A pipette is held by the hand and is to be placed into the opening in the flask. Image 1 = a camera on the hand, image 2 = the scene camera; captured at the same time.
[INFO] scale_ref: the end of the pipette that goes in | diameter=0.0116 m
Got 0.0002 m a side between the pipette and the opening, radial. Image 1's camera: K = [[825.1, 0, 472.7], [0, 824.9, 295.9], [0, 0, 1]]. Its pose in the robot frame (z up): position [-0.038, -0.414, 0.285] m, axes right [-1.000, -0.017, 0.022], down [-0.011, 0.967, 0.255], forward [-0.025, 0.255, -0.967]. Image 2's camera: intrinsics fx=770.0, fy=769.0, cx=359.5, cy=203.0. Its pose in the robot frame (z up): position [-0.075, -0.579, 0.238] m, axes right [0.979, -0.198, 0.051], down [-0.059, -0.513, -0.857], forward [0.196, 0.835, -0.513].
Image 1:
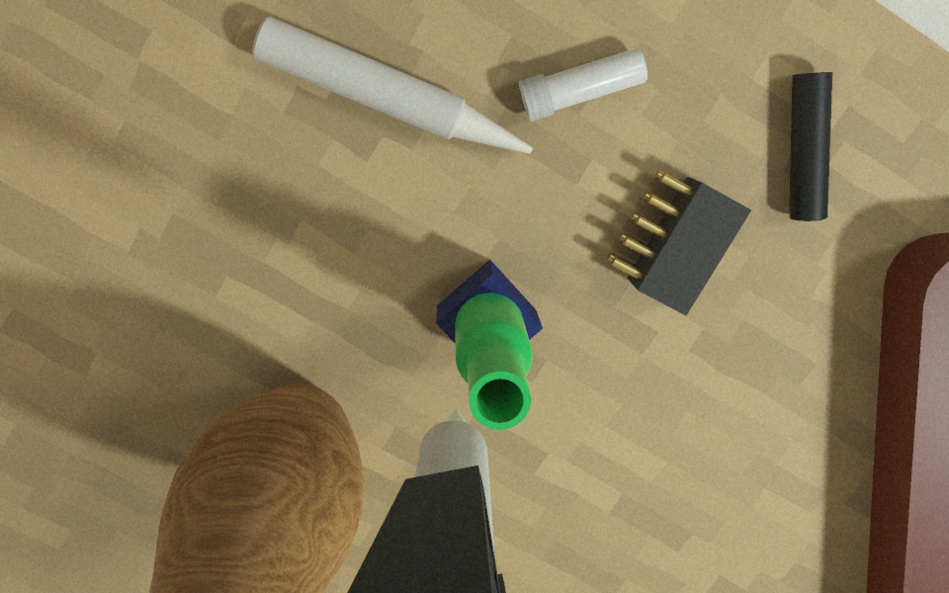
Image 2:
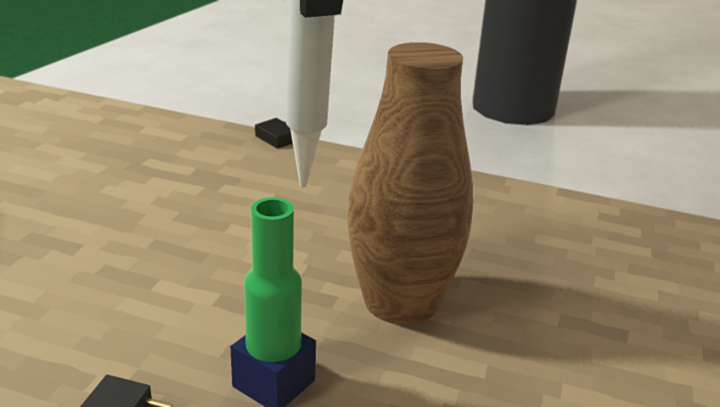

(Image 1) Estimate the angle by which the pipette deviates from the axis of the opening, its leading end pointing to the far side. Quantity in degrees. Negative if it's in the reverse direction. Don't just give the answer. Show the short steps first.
Leading end at (455, 414)
30 mm back along its center line: (453, 457)
If it were straight, that would be at (455, 470)
The difference has a component of 12.9 px to the near side
At about 4.39 px/mm, that's 12.9 / 4.39 = 2.9 mm
Its tail end leans asin(2.9 / 30) = 6° that way, so its leading end points to the far side
Answer: 6

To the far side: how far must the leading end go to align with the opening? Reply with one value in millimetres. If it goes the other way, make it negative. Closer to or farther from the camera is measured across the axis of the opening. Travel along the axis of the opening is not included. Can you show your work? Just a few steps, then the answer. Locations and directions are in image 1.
Image 1: leading end at (455, 414), opening at (500, 400)
Image 2: leading end at (303, 185), opening at (272, 208)
Let g be the gap along the axis, d the offset away from image 1's camera, and s the offset to the right in image 1
s ≈ -11.4 mm
In image 1 it looks 1.7 mm out along the axis: 0.38 g + 0.92 d + 0.07 s = 1.7
In image 2 it looks 8.1 mm out along the axis: 0.85 g + 0.51 d - 0.1 s = 8.1
Solving: g = 8.7 mm, d = -0.9 mm
Answer: 0.9

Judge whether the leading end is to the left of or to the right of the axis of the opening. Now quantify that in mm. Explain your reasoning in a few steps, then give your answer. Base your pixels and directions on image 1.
Leading end at (455, 414), opening at (500, 400)
Gap along the axis ≈ 8.8 mm
Pushed straight in, it lands at (455, 400)
Its miss has a component of 44.7 px left
Scale that way ≈ 3.93 px/mm
Offset = 44.7 / 3.93 = 11.4 mm
Answer: left, 11.4 mm

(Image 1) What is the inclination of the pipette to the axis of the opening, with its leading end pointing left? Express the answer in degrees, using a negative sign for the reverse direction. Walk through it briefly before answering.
Leading end at (455, 414)
30 mm back along its center line: (453, 457)
If it were straight, that would be at (455, 470)
The difference has a component of 1.2 px left
At about 4.8 px/mm, that's 1.2 / 4.8 = 0.2 mm
Its tail end leans asin(0.2 / 30) = 0° that way
Answer: 0

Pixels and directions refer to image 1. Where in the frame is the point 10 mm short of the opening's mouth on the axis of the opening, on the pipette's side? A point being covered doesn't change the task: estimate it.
(502, 416)

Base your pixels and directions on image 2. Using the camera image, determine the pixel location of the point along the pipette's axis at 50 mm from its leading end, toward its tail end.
(309, 62)

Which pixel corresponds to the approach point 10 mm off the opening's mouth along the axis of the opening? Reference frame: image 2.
(272, 184)

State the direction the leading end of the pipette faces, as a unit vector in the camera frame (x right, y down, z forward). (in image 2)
[-0.09, 0.80, 0.59]

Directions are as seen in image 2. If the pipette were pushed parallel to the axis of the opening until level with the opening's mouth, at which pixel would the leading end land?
(302, 206)
